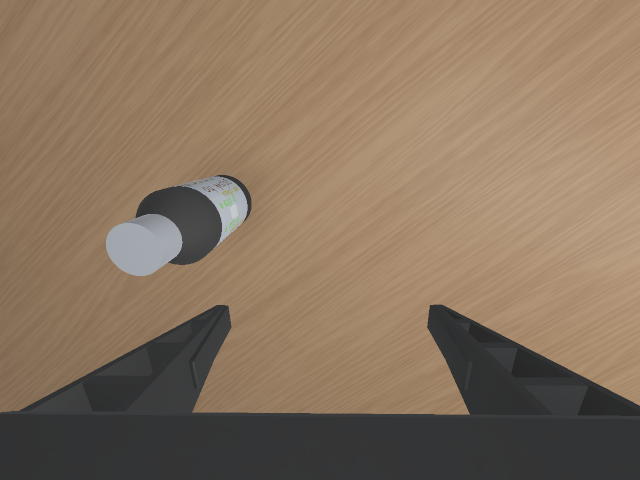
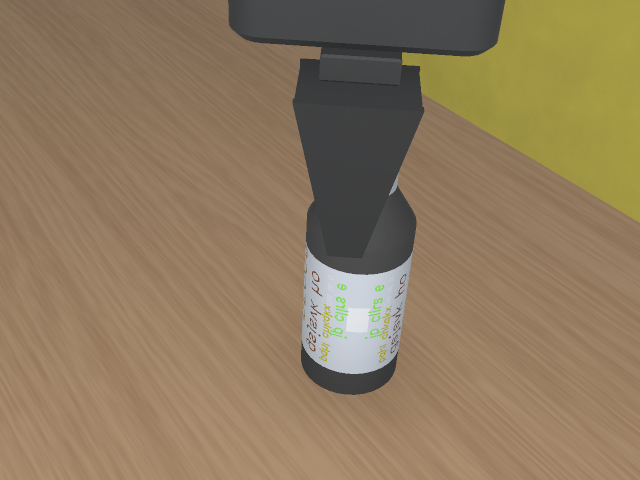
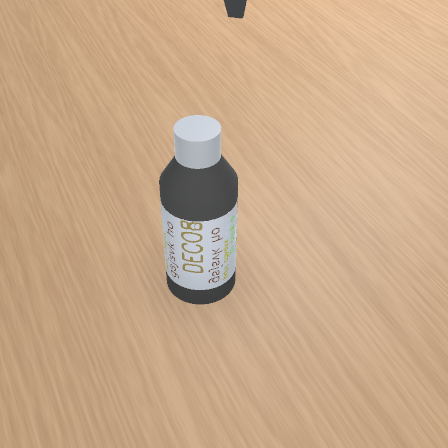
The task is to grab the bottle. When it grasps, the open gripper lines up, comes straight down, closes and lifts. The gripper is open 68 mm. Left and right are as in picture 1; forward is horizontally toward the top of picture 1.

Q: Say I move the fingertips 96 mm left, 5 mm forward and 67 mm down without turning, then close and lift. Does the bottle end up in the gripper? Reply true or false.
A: true
